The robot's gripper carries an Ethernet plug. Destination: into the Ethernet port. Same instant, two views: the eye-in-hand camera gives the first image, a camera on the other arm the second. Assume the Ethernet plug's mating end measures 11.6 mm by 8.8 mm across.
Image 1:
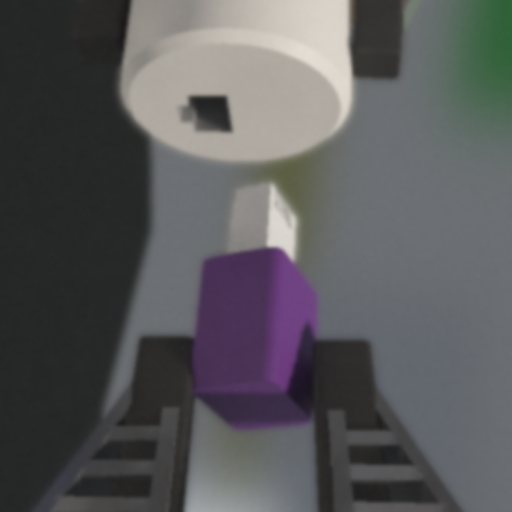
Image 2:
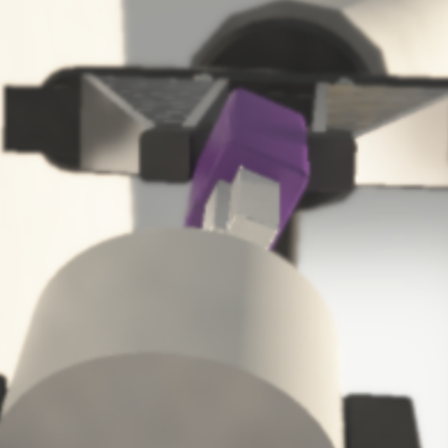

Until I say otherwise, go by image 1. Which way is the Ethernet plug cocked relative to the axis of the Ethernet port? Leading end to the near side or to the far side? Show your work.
If it were straight, the Ethernet plug would be seen about 62° from end-on
It's seen about 56° from end-on
Its tail end leans 62 - 56 = 6° to the near side, so its leading end points to the far side
Answer: Far side
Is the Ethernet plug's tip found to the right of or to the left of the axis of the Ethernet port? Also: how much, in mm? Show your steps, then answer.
Leading end at (266, 202), Ethernet port at (210, 114)
Gap along the axis ≈ 17.3 mm
Pushed straight in, it lands at (270, 119)
Its miss has a component of 60.7 px right
Scale that way ≈ 5.47 px/mm
Offset = 60.7 / 5.47 = 11.1 mm
Answer: 11.1 mm right
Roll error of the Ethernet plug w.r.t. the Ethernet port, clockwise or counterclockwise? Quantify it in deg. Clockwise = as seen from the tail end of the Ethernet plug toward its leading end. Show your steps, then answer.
Across its leading end, its midline runs from (243, 207) to (290, 198)
Matched to the Ethernet port, that would run from (241, 202) to (291, 203)
So it's rolled about 20° counterclockwise
Answer: 20 degrees counterclockwise
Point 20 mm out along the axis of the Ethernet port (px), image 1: (201, 211)
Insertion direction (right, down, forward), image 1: [0.04, -0.88, 0.47]
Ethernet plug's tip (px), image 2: (240, 253)
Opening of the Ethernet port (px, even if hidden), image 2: (151, 331)
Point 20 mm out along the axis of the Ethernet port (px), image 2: (166, 243)
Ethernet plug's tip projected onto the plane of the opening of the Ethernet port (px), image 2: (234, 331)
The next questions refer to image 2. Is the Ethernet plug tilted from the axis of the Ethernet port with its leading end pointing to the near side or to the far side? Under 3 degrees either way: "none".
Near side
